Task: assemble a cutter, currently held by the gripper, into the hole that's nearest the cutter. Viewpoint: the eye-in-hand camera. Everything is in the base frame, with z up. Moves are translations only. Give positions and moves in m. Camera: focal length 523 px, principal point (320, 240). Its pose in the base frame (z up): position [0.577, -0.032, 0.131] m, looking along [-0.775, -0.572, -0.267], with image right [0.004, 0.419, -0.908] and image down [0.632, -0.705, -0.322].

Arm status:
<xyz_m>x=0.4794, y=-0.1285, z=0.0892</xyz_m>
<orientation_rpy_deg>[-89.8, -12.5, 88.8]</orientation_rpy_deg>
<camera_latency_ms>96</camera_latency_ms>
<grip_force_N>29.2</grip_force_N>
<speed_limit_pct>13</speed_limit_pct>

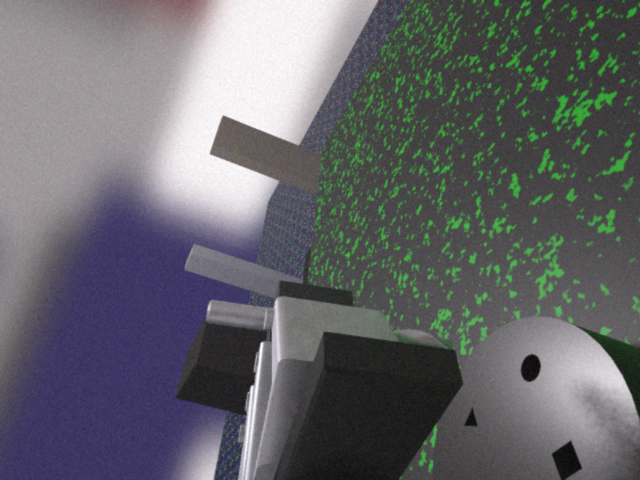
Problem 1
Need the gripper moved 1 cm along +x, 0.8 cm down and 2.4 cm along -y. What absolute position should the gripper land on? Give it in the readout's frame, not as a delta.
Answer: x=0.4894, y=-0.1525, z=0.0812
